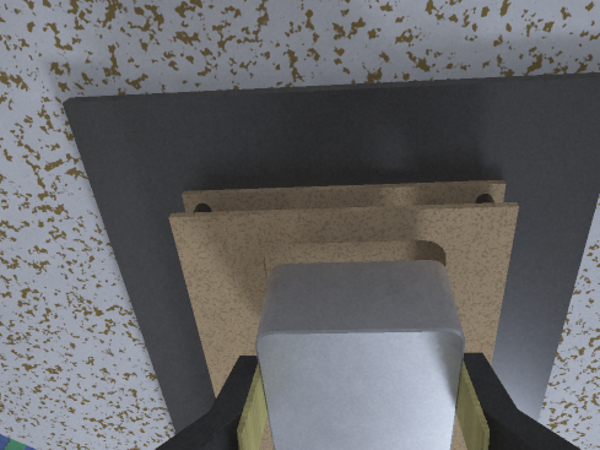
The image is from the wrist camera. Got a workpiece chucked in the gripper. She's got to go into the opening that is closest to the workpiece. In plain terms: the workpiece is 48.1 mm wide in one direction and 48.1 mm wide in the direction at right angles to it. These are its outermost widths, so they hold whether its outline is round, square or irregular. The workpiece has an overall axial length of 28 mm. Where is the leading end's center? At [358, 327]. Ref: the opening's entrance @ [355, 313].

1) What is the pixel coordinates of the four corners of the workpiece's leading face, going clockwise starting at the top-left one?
[269, 264], [445, 260], [434, 381], [286, 383]
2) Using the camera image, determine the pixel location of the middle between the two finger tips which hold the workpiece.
[359, 378]
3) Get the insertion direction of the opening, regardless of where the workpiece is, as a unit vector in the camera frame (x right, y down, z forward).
[0.04, -0.56, 0.83]
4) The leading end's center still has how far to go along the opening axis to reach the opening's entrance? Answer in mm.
8.6 mm
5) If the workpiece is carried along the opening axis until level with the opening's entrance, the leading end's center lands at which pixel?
[357, 308]
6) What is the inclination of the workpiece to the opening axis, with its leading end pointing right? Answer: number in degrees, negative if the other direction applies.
0
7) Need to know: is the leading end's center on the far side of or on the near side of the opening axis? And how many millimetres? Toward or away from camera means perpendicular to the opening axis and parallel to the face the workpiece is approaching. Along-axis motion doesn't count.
near side, 1.9 mm
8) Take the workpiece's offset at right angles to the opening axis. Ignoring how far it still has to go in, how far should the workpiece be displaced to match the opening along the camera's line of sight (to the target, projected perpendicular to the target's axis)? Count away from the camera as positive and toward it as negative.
+1.9 mm
